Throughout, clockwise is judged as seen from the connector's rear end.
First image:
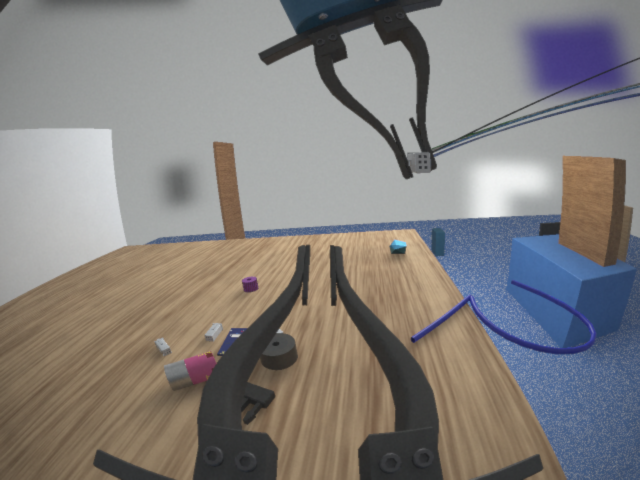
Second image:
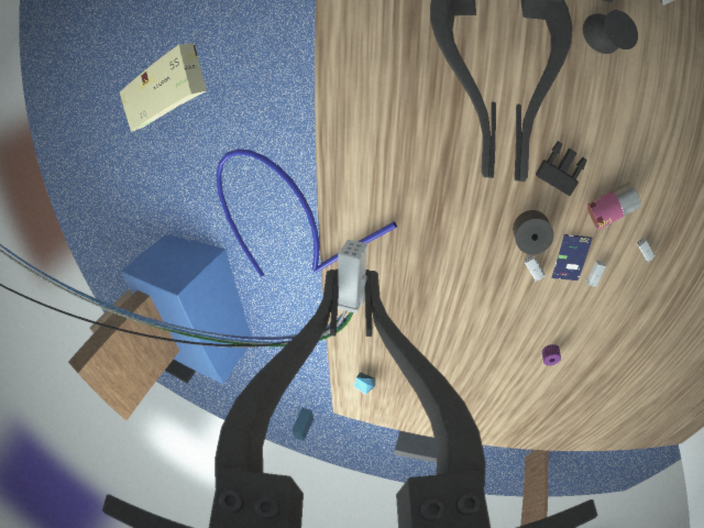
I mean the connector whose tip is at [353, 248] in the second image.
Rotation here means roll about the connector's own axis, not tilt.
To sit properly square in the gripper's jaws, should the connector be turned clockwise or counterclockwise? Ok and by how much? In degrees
Clockwise, 17°
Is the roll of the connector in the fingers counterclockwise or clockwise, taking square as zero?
Counterclockwise
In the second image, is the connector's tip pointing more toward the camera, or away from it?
Toward
